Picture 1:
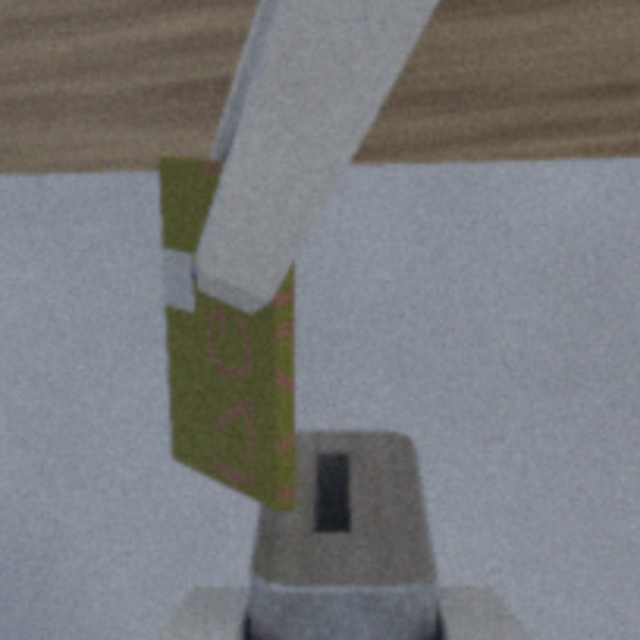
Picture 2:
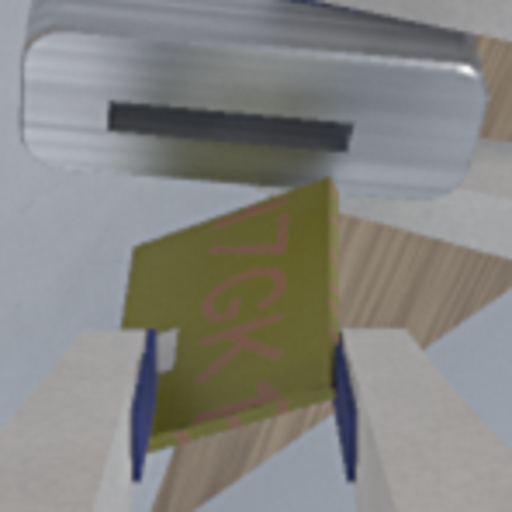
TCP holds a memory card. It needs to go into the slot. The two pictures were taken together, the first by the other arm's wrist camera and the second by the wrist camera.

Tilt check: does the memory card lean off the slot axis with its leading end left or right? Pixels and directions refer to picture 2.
Right

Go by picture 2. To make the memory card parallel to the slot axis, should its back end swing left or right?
Right

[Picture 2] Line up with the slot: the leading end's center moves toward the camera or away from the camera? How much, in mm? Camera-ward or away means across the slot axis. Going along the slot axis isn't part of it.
Toward, 11.0 mm

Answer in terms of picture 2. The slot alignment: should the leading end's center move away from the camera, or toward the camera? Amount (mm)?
Toward, 11.0 mm

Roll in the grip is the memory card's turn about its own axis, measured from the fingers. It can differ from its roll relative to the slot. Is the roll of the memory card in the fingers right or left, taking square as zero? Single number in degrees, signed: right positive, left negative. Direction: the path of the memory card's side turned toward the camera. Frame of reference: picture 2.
-25

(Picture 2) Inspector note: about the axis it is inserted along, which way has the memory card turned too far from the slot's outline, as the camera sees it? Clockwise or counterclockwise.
counterclockwise
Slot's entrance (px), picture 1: [332, 489]
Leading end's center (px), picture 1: [230, 483]
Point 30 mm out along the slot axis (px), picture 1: [331, 195]
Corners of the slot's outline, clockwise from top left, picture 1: [317, 452], [349, 452], [350, 533], [312, 533]
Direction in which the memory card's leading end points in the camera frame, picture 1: [-0.01, 0.92, 0.38]
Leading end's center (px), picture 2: [233, 217]
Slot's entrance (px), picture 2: [230, 127]
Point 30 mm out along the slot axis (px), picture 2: [233, 320]
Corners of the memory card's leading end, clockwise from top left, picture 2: [133, 245], [330, 174], [338, 189], [142, 258]
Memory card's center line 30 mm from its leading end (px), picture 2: [217, 411]
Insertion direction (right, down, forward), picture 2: [0.00, -0.72, 0.70]
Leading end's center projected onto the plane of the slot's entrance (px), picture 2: [233, 210]
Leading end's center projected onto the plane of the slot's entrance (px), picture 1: [230, 494]
